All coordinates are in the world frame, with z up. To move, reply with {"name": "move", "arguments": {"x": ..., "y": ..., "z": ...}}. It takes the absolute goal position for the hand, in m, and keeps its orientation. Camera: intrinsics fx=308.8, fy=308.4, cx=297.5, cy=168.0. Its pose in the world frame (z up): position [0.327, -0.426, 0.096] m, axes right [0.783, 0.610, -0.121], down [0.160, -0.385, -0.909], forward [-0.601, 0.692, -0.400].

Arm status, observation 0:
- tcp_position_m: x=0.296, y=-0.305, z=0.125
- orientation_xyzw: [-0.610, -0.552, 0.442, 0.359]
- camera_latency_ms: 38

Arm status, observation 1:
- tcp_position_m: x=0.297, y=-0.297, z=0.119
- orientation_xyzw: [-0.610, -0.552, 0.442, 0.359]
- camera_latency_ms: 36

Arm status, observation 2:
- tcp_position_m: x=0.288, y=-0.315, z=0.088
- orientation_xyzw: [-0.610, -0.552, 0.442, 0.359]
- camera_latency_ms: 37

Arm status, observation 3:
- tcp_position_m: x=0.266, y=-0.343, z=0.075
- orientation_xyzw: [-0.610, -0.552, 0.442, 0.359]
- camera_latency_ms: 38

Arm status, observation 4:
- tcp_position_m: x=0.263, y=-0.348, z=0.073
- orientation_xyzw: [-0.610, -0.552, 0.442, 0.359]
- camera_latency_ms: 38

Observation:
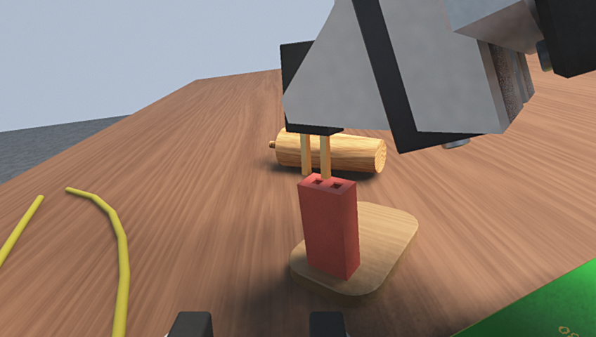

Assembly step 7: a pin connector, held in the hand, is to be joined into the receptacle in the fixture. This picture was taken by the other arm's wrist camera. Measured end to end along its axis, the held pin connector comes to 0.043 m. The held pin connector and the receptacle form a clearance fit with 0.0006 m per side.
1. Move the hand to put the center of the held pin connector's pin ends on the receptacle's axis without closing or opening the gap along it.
{"name": "move", "arguments": {"x": 0.263, "y": -0.342, "z": 0.073}}
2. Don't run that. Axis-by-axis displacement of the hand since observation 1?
x=-0.034, y=-0.051, z=-0.046
